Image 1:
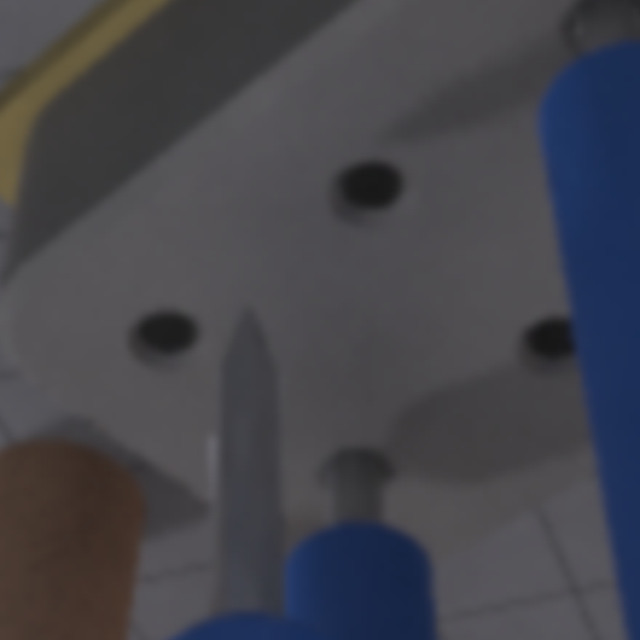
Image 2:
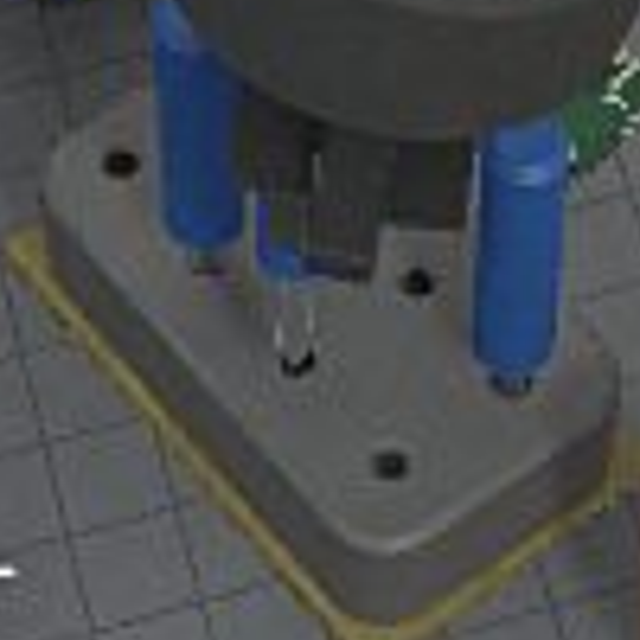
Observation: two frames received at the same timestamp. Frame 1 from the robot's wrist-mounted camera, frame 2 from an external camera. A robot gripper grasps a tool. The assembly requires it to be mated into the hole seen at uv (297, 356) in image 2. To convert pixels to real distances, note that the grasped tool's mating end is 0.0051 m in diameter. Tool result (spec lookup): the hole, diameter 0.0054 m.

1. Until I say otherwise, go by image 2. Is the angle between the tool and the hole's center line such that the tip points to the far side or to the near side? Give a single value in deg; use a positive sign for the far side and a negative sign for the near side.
-1
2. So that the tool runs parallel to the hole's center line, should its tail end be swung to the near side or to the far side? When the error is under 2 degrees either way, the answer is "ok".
ok
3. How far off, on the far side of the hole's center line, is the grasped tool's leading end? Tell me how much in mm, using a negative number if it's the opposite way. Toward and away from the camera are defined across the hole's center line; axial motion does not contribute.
-10
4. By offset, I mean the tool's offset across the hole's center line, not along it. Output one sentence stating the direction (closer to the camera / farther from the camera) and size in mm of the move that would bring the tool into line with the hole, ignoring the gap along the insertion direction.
Move it 10 mm farther from the camera.
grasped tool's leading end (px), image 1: (247, 309)
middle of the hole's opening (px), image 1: (372, 194)
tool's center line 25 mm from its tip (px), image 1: (247, 565)
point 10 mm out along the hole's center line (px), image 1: (377, 274)
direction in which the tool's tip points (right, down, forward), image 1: [0.00, -0.67, 0.74]
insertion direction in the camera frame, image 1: [0.02, -0.65, 0.76]
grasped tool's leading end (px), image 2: (294, 368)
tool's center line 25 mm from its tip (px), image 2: (298, 279)
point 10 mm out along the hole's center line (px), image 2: (296, 323)
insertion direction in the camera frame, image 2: [-0.08, 0.62, 0.78]
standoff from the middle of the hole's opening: 13 mm
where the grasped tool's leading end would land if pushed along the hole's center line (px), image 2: (295, 411)
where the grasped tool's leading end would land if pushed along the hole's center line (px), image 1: (250, 203)
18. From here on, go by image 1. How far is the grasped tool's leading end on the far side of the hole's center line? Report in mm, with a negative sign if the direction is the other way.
+1
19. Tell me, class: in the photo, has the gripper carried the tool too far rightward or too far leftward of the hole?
It has carried it too far leftward.
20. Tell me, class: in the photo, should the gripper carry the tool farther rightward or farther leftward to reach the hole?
It should carry it farther rightward.
